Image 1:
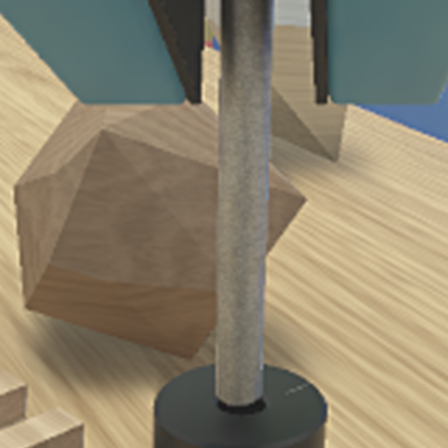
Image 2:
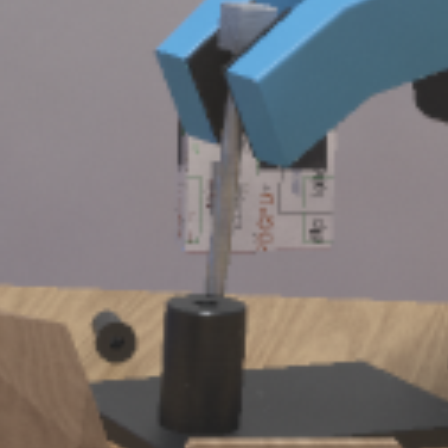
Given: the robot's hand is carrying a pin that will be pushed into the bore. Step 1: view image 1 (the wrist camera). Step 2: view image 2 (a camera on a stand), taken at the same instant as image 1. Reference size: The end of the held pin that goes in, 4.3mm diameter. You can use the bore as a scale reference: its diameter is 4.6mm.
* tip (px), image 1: [238, 397]
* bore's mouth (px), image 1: [241, 400]
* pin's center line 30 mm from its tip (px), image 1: [245, 80]
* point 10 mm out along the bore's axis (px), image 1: [246, 304]
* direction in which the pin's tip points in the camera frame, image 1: [-0.06, 0.93, 0.37]
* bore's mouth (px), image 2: [206, 303]
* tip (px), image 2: [213, 296]
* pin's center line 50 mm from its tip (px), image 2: [244, 45]
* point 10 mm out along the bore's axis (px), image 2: [209, 254]
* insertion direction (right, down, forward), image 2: [-0.03, 0.95, 0.30]
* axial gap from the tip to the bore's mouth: 1.3 mm
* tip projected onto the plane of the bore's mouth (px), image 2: [213, 302]
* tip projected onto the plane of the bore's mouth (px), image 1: [238, 409]

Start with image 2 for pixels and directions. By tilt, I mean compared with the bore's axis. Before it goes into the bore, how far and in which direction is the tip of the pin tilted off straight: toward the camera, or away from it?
2° toward the camera

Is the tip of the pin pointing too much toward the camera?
Yes

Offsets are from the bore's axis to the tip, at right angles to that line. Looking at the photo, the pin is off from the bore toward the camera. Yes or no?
No

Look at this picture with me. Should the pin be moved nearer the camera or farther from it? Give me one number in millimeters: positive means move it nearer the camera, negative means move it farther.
+1.2 mm

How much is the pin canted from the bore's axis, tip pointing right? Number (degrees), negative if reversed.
-3

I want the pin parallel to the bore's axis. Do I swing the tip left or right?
right
